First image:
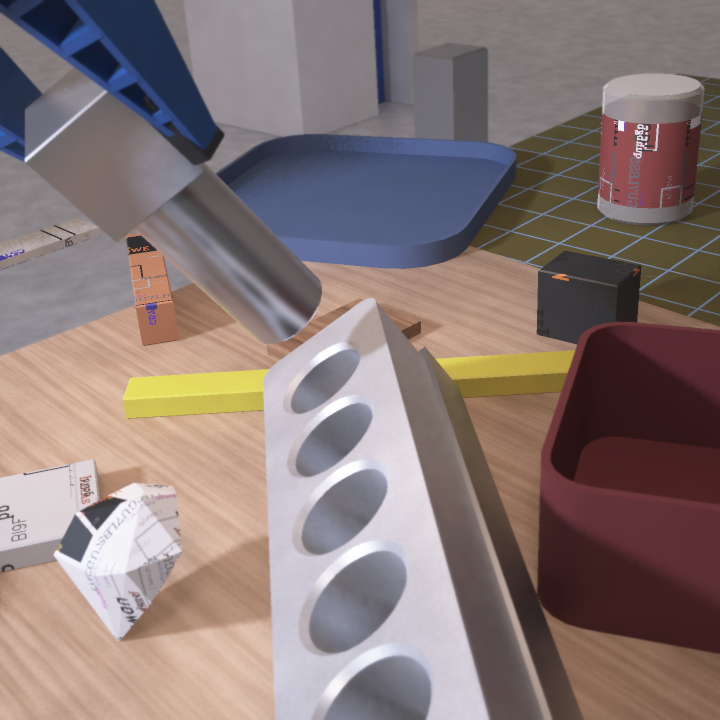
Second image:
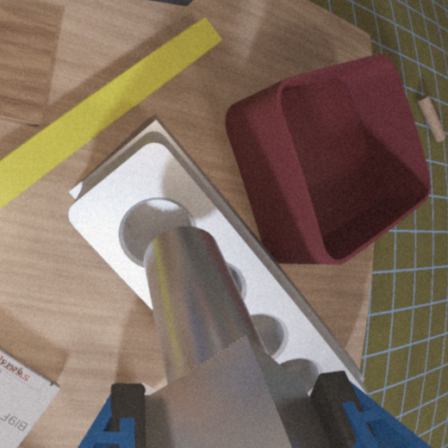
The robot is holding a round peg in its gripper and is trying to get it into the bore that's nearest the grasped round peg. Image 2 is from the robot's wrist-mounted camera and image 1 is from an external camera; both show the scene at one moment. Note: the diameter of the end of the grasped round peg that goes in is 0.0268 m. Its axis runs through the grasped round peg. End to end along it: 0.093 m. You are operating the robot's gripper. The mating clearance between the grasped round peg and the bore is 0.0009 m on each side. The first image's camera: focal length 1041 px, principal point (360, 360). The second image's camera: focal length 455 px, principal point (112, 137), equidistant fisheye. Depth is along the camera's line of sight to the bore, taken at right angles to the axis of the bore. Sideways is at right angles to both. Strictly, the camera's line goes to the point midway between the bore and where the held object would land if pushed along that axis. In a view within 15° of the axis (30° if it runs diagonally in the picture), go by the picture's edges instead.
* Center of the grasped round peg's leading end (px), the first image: (289, 310)
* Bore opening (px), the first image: (321, 377)
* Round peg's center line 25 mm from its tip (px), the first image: (238, 261)
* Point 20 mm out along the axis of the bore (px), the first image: (283, 334)
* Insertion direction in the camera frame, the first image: [0.59, 0.68, 0.43]
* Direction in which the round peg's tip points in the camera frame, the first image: [0.57, 0.55, 0.61]
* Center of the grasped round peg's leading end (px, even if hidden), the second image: (181, 256)
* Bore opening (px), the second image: (157, 234)
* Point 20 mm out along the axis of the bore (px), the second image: (158, 255)
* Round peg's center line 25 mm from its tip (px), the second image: (196, 303)
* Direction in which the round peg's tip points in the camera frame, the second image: [-0.06, -0.34, 0.94]
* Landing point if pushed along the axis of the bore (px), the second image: (177, 229)
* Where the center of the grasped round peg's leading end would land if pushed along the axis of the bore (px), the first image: (341, 368)

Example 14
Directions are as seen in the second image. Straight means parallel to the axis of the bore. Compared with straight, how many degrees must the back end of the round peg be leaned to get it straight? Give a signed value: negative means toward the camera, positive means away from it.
-11.2°

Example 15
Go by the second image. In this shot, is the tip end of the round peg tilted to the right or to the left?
It's tilted to the left.

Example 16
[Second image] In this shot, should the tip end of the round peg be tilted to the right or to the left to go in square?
It should be tilted to the right.

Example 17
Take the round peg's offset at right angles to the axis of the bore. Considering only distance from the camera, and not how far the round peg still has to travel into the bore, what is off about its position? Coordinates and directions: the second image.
It is too close to the camera

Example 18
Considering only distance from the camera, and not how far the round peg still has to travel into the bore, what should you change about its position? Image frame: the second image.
Move it farther from the camera

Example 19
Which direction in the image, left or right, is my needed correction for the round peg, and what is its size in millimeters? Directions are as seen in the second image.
Left, 8 mm

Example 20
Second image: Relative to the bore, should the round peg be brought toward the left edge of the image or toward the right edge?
It should be brought toward the left edge.
